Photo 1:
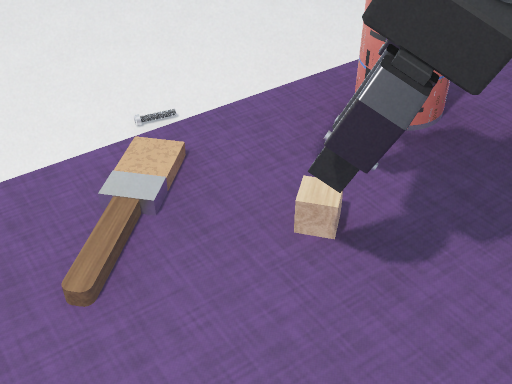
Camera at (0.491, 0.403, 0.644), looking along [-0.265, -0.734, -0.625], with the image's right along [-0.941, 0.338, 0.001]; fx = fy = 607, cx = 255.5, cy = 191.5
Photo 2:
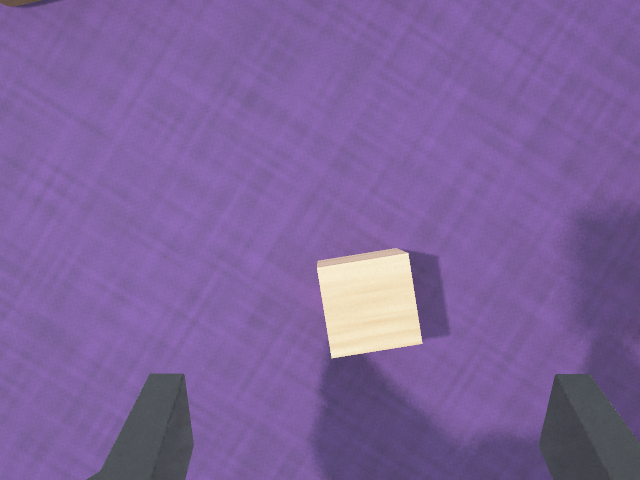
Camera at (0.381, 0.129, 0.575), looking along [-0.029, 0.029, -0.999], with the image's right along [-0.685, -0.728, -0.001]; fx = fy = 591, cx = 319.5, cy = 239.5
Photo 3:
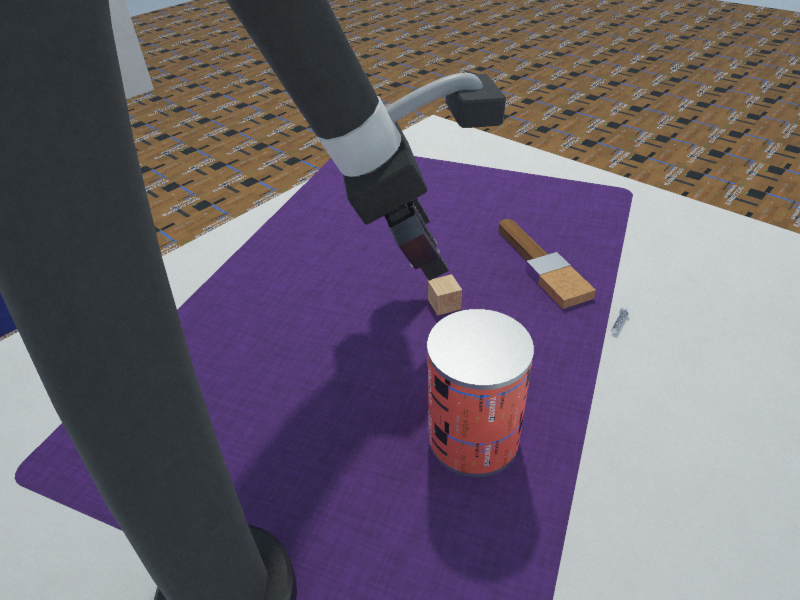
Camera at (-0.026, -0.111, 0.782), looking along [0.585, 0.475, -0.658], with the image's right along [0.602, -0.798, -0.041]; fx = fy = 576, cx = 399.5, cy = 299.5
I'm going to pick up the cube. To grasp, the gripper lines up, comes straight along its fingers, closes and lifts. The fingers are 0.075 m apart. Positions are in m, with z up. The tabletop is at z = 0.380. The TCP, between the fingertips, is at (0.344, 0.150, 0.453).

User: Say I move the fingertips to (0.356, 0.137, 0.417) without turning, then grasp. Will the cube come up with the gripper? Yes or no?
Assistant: No

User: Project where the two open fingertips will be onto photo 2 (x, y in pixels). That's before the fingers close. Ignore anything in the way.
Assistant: (221, 301) and (499, 301)

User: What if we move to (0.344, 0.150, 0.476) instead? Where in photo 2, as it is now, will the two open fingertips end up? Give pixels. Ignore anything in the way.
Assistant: (158, 457) and (599, 458)

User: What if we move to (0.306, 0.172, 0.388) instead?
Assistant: (266, 475) and (498, 475)
